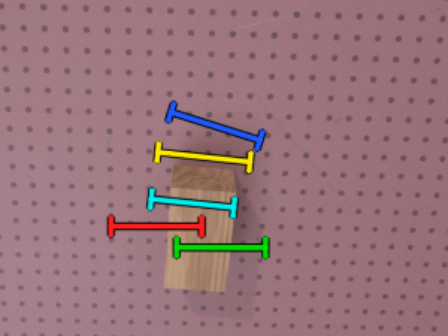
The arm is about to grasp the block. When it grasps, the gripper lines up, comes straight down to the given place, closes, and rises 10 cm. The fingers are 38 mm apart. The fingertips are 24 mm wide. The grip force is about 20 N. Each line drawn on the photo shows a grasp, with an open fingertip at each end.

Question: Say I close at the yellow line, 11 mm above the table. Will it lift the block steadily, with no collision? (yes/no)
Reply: yes
